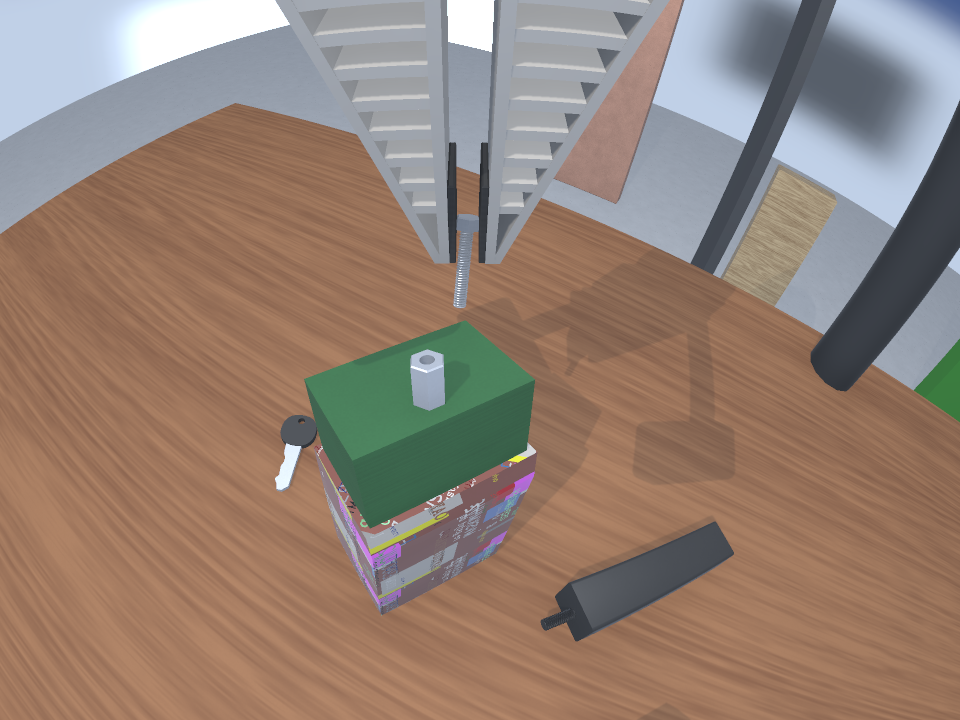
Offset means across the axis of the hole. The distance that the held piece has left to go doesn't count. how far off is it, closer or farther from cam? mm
farther, 22.3 mm

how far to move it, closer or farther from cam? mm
closer, 22.3 mm

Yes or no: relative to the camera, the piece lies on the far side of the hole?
Yes

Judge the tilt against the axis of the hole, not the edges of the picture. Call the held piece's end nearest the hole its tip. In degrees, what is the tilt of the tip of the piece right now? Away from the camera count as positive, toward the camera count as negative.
-8°

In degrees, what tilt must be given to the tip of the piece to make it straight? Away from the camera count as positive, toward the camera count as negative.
+8°

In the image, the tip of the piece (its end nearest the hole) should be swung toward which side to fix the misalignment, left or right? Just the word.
right

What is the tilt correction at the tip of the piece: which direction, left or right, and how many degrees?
Right, 6°

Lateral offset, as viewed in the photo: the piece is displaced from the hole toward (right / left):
Right
